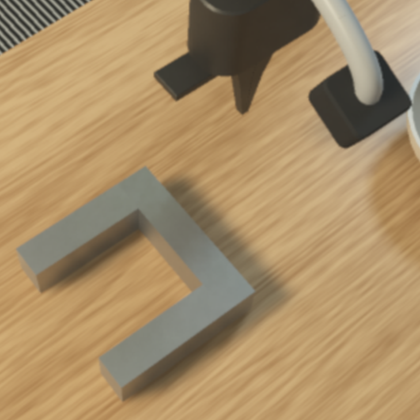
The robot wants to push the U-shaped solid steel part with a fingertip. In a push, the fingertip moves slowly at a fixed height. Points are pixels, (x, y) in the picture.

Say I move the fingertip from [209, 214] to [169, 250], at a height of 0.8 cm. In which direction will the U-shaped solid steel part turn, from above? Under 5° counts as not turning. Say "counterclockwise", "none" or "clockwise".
none
